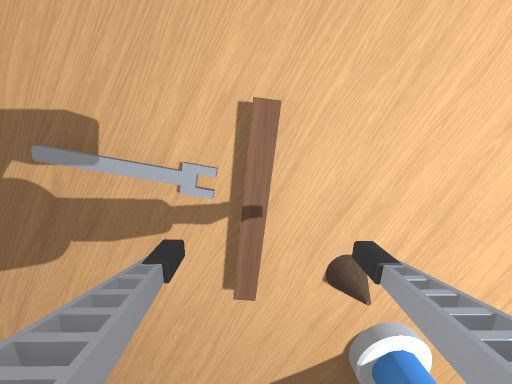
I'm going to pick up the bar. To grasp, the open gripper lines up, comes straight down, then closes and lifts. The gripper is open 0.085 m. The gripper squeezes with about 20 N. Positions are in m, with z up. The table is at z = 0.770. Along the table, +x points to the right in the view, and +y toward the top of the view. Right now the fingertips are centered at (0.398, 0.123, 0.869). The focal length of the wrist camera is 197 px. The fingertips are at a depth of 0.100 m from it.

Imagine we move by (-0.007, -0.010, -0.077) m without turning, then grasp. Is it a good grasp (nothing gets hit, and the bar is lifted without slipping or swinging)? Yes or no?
No

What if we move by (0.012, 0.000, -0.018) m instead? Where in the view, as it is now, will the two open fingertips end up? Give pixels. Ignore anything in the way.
(215, 232) and (356, 233)

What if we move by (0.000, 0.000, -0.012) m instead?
(192, 237) and (341, 238)

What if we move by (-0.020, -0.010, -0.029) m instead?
(170, 239) and (298, 240)

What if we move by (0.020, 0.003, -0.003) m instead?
(225, 240) and (387, 241)

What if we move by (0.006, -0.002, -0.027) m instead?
(208, 229) and (339, 231)

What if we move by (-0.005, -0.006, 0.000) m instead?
(176, 259) and (341, 260)

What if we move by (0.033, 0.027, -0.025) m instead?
(251, 184) and (391, 186)
